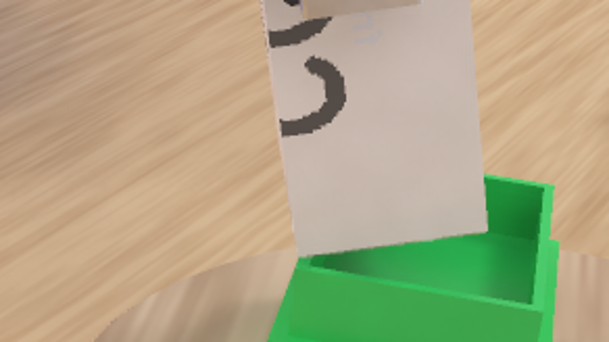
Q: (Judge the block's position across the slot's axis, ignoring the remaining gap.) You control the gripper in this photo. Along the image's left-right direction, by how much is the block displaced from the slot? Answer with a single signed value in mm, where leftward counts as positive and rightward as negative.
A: +7 mm
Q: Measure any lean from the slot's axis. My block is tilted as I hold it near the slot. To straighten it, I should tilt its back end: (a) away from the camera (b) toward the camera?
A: a
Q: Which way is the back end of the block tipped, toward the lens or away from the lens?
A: Toward the lens
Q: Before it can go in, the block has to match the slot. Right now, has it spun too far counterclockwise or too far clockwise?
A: counterclockwise
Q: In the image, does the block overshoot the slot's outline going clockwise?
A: No.
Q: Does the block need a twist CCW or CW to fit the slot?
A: It needs a 14° twist CW.
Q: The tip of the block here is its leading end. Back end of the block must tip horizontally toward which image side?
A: Right
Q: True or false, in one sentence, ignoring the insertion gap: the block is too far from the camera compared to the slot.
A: True, it is too far from the camera.
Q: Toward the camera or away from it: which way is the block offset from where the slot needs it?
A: Away
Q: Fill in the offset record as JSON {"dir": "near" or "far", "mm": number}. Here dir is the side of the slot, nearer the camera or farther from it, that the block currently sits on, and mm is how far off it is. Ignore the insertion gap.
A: {"dir": "far", "mm": 1}
